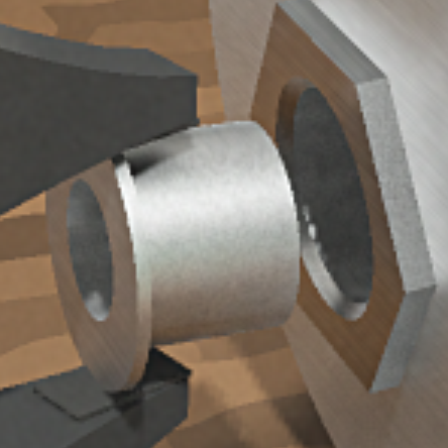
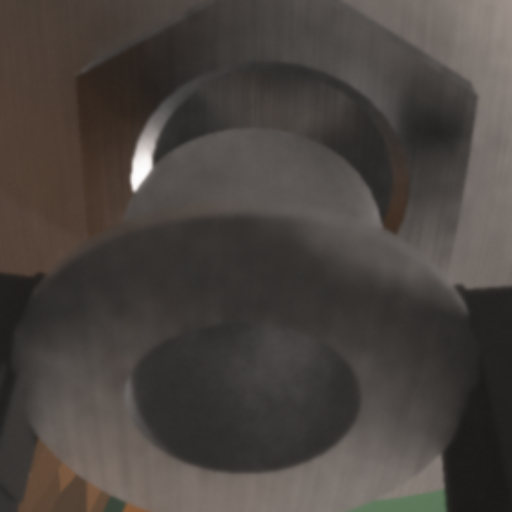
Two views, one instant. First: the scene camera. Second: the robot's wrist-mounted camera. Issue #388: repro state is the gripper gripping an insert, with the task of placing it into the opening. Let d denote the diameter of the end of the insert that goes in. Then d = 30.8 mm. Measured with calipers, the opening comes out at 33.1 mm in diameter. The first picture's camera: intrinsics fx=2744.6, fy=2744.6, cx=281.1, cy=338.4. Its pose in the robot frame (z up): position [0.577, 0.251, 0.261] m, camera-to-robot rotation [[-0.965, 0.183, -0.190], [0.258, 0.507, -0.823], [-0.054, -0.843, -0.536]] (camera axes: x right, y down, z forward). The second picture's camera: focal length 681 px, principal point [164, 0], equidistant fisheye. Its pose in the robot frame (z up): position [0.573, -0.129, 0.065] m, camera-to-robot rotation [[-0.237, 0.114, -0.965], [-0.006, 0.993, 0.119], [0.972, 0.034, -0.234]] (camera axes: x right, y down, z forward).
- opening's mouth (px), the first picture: [322, 198]
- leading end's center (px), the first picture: [259, 223]
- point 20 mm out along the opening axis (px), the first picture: [197, 230]
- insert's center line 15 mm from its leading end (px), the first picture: [164, 238]
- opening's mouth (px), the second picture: [268, 193]
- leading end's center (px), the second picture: [251, 243]
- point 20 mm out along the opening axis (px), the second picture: [249, 284]
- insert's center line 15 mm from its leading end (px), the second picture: [247, 325]
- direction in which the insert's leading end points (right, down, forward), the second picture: [0.13, -0.24, 0.96]
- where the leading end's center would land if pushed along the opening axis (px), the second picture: [261, 199]
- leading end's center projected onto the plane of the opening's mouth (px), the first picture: [326, 207]

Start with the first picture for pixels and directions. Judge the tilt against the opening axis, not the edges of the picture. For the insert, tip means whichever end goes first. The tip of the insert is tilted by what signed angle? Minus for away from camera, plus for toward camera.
-3°

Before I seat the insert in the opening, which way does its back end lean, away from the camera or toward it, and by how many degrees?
Toward the camera, by 3 degrees.
